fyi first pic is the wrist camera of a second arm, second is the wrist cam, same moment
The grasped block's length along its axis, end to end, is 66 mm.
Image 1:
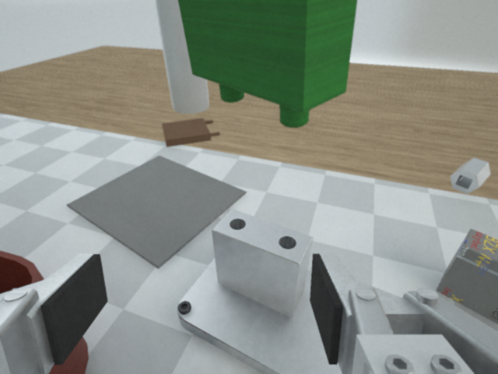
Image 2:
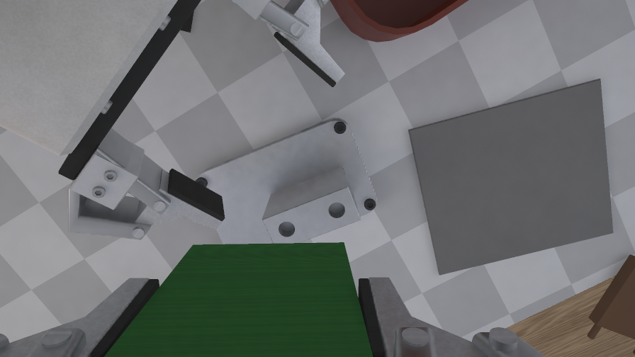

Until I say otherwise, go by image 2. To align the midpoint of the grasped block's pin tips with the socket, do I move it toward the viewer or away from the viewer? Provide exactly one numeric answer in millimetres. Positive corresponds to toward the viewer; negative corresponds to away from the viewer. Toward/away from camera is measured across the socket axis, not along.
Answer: -11

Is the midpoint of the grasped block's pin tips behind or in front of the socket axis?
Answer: in front
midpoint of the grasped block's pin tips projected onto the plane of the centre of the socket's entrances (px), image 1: [258, 262]
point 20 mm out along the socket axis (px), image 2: [311, 235]
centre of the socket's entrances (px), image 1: [261, 232]

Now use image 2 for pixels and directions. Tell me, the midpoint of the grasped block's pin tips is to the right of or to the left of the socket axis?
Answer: left

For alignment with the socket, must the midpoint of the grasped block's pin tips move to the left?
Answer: no

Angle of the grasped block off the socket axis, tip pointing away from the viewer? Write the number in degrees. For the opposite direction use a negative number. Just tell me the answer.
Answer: 4

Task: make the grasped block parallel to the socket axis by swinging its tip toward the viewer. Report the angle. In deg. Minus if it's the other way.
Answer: 4
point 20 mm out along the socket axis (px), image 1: [262, 200]

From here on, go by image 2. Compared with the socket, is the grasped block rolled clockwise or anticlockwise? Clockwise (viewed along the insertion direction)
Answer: clockwise

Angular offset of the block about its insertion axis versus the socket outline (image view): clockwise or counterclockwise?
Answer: clockwise
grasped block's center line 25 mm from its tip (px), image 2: [263, 292]
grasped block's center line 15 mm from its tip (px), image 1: [257, 55]
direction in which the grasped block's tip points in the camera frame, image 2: [-0.03, -0.20, 0.98]
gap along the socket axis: 68 mm
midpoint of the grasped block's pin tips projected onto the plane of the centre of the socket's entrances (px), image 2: [286, 195]

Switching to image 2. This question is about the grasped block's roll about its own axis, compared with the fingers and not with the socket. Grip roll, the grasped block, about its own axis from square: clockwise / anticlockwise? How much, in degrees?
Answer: 0 deg
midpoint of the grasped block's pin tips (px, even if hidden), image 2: [271, 257]
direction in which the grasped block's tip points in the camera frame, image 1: [0.08, 0.79, 0.61]
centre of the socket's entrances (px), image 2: [311, 219]
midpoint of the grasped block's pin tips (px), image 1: [260, 109]
